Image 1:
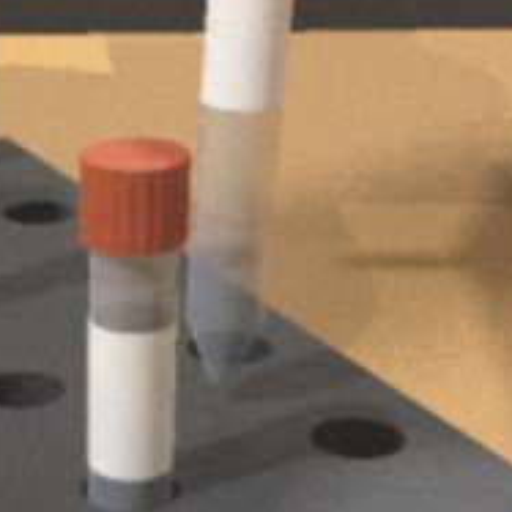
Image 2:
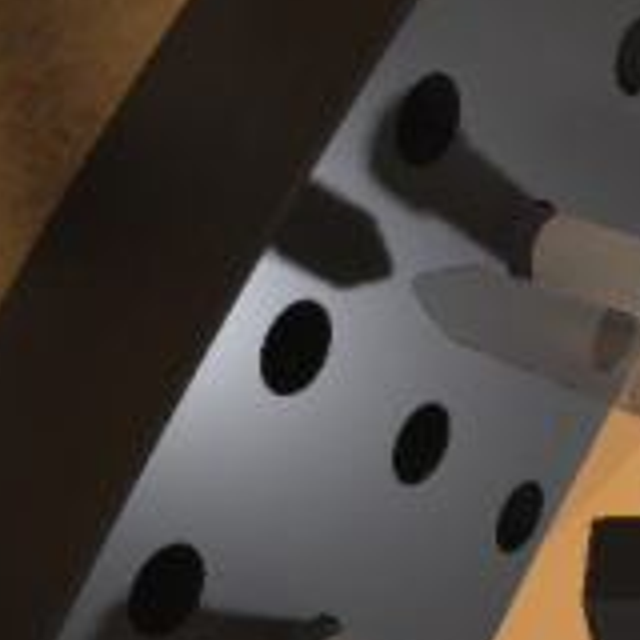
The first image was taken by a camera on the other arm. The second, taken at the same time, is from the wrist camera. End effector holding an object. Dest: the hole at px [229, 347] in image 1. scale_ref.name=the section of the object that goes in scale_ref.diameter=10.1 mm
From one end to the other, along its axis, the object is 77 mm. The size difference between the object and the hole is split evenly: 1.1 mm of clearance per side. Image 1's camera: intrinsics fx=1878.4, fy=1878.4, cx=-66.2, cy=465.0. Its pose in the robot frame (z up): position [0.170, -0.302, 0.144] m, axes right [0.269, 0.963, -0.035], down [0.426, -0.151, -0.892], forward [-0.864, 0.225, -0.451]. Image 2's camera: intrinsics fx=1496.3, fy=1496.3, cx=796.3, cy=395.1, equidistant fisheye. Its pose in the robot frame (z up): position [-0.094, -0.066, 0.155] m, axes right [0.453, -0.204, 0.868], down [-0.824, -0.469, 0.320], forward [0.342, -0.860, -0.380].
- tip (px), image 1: [219, 381]
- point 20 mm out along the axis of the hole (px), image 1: [235, 214]
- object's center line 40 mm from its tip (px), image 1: [243, 83]
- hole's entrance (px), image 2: [296, 348]
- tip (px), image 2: [417, 283]
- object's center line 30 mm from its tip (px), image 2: [601, 354]
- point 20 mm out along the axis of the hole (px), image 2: [419, 402]
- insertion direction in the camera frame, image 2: [-0.87, -0.32, 0.38]
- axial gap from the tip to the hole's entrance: 3 mm
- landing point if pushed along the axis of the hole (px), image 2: [399, 276]
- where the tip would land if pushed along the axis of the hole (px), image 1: [219, 402]
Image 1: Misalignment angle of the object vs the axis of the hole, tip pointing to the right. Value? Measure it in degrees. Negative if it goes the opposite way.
-2
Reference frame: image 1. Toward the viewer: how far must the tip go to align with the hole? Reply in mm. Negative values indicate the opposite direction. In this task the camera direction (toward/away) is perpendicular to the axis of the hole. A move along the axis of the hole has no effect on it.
-19
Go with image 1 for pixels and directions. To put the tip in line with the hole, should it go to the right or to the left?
right
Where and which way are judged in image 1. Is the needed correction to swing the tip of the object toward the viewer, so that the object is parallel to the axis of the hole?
no
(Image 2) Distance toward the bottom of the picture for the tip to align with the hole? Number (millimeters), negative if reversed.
13
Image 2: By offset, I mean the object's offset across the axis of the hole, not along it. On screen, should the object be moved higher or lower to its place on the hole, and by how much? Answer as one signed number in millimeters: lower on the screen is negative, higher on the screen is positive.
-13 mm
